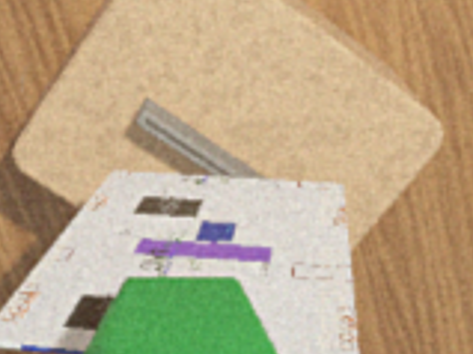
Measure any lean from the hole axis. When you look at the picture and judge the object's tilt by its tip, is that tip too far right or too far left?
The tip is too far right.
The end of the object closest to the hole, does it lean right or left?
It leans right.
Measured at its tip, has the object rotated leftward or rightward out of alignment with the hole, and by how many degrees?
Rightward, 8°
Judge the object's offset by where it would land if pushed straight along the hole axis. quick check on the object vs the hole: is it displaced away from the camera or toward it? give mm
toward the camera, 9.3 mm
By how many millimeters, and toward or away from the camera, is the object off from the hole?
9.3 mm toward the camera.
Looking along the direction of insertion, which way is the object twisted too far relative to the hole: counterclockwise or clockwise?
counterclockwise
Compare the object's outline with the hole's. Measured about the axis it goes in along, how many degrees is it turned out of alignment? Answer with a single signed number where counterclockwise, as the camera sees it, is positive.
+35 degrees
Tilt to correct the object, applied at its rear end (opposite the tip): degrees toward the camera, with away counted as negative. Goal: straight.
-7°
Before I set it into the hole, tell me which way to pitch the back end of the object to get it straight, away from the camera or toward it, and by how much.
Away from the camera by 7°
